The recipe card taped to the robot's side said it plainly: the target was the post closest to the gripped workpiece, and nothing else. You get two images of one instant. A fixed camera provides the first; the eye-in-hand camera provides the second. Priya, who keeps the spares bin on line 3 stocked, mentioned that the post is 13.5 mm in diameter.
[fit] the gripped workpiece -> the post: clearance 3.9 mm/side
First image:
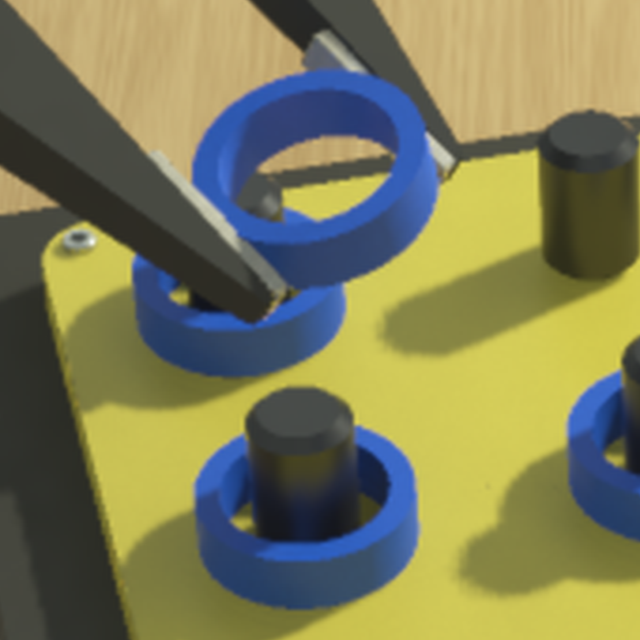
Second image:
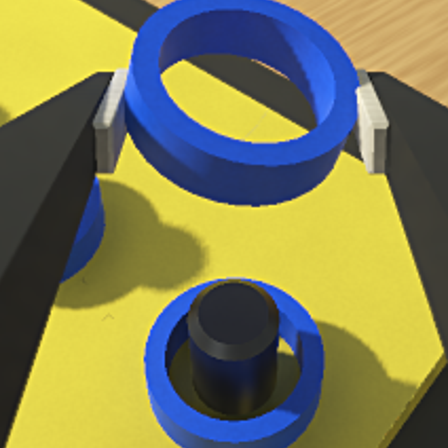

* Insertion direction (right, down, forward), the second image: [0.01, 0.68, 0.73]
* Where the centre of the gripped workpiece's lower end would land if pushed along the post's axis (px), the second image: (236, 271)

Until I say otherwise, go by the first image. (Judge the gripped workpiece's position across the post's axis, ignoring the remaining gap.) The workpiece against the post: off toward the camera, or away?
toward the camera
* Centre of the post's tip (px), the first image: (298, 411)
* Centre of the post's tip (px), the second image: (233, 312)
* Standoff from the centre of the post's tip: 34.9 mm
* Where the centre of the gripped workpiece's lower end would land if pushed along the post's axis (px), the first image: (339, 434)
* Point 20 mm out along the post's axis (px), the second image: (231, 232)
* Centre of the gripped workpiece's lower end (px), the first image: (322, 202)

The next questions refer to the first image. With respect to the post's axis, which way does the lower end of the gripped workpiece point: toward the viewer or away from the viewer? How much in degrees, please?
9 deg away

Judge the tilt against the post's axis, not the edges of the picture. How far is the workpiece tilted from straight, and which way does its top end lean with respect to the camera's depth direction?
9 degrees, top end toward the camera
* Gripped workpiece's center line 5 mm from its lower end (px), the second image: (242, 89)
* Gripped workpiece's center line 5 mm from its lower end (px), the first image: (313, 173)

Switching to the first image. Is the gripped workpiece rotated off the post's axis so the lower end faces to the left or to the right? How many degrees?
9 deg right

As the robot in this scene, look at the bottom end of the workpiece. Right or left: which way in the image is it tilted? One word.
right

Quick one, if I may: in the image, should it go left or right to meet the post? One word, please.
left

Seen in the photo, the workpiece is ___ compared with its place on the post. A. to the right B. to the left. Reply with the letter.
A
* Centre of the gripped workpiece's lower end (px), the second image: (233, 116)
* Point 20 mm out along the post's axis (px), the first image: (287, 280)

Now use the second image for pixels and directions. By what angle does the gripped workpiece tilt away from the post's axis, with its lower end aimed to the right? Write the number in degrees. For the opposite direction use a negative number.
-13

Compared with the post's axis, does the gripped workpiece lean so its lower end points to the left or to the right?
Left
